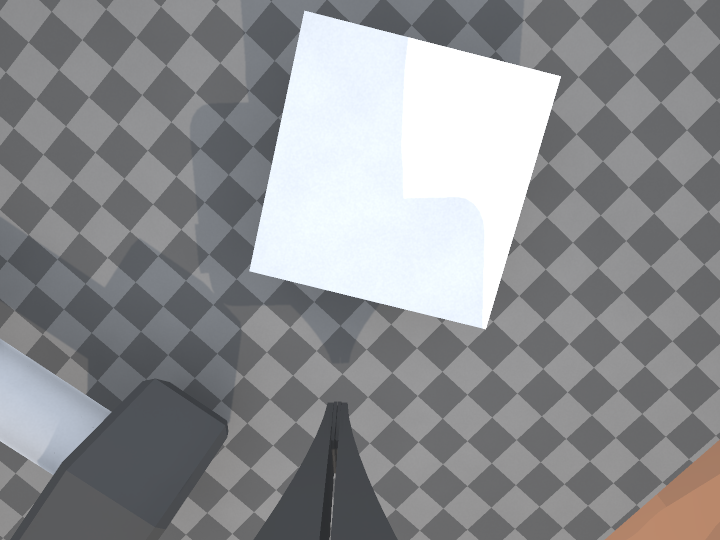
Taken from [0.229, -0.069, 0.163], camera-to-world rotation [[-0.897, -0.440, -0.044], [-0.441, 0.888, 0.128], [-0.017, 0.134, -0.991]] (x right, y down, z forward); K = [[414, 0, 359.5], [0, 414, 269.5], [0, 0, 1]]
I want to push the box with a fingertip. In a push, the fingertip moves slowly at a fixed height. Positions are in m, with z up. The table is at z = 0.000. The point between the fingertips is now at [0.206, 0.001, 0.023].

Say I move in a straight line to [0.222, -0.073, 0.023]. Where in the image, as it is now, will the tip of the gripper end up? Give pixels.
[391, 212]

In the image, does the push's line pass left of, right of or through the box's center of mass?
Through it

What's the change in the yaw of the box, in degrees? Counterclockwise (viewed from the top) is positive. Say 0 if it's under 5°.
0

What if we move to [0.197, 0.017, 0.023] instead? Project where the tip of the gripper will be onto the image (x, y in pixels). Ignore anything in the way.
[343, 466]

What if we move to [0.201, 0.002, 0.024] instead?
[350, 428]

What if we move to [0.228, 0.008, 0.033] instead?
[268, 425]

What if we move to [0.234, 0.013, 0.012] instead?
[262, 401]
